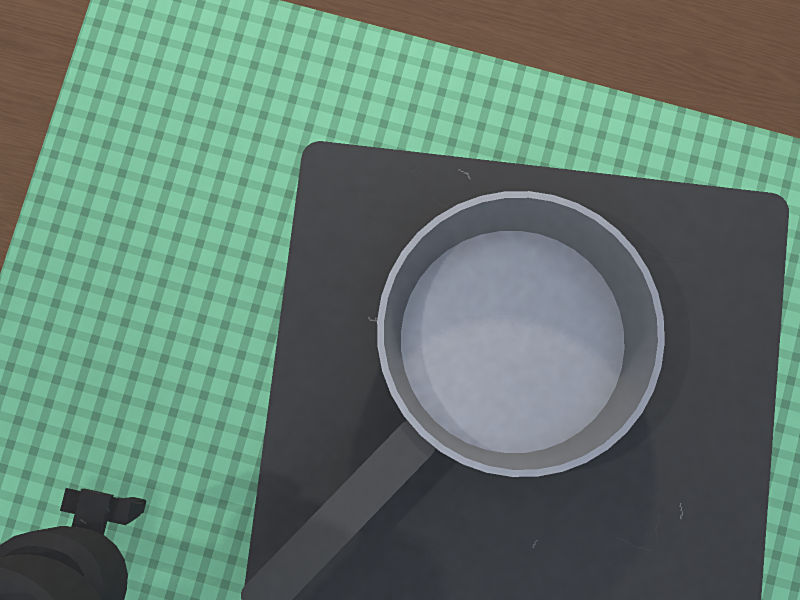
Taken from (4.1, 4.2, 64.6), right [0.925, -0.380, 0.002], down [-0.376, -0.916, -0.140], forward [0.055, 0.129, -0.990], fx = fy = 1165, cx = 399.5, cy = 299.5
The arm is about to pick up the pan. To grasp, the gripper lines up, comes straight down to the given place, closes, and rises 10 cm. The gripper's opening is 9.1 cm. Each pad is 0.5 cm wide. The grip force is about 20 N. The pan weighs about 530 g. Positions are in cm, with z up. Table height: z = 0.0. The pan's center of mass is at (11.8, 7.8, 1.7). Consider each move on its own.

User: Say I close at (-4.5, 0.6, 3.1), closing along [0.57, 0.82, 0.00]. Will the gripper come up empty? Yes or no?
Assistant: Yes

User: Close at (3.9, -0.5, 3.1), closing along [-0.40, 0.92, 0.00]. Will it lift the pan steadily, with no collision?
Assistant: No
